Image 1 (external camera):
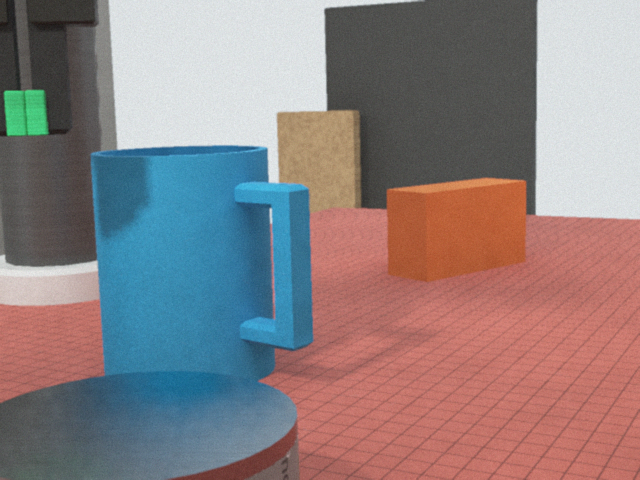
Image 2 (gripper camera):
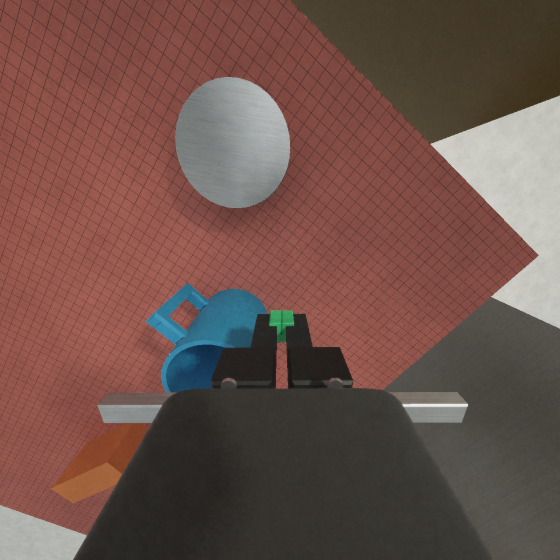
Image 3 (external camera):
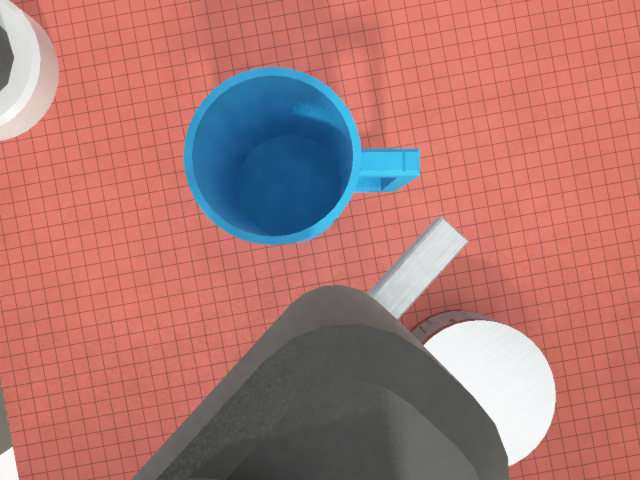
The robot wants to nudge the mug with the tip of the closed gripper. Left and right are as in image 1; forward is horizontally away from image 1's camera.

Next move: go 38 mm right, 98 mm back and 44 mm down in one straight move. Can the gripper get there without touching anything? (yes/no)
yes
